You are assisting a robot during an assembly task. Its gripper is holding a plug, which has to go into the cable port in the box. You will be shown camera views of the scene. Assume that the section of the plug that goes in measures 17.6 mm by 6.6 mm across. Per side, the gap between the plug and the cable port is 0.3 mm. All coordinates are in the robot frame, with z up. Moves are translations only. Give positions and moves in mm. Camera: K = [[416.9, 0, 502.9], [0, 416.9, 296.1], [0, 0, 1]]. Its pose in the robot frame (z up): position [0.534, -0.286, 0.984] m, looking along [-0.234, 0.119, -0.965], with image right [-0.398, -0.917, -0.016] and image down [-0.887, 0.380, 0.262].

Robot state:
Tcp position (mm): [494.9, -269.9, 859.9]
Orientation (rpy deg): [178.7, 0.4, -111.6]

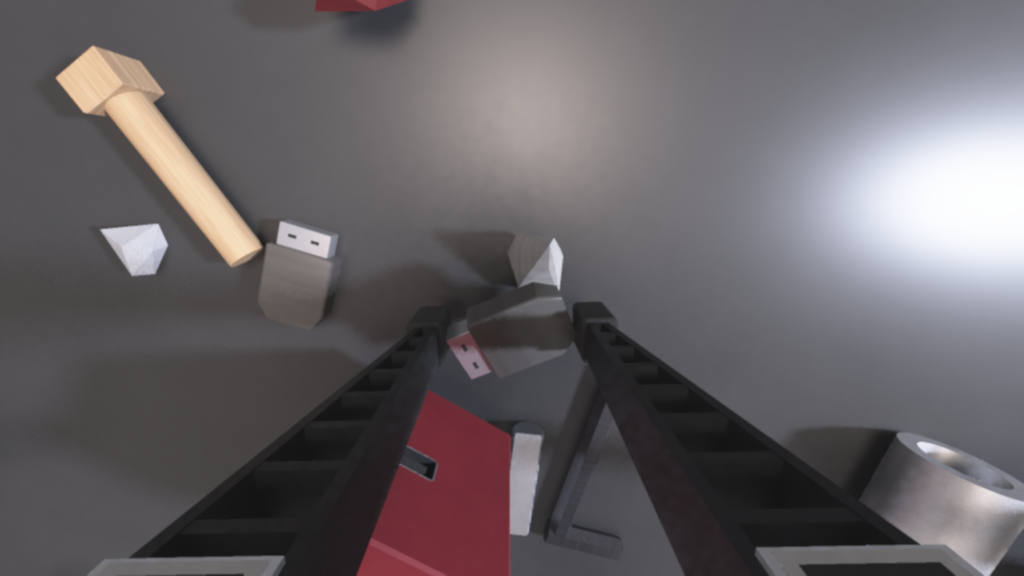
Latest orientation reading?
[178.7, 0.4, -111.6]

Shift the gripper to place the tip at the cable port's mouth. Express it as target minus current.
[-12.4, 18.3, 23.9]
